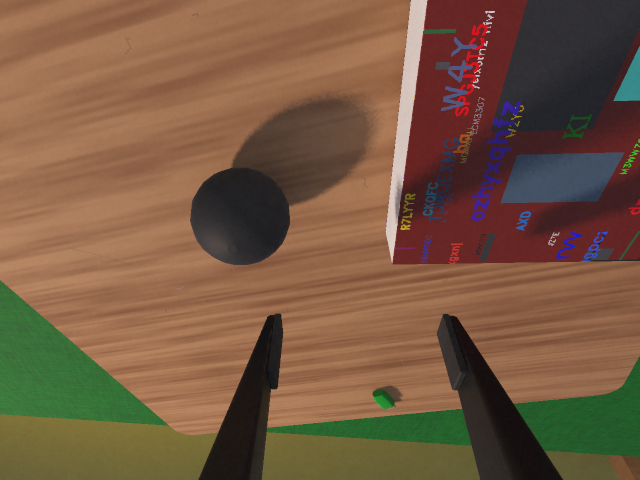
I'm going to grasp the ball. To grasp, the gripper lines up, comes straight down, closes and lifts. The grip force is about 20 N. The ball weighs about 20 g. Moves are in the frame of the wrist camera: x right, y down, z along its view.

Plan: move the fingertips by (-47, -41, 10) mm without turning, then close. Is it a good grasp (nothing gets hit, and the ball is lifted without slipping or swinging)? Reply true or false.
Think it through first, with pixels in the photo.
Open fingertips: (170, 216) and (315, 216)
Their height above the table: 20 mm
Way in: clear.
The fingers overlap it by 20 mm from their tips.
Width at the pads: 39 mm
Once gripped, the pads press on it head-on.
Weight: about 20 g
Center of mass: (241, 216), 1 mm horizontally from the middle of where it's gripped
The pads can hold that.
Answer: true
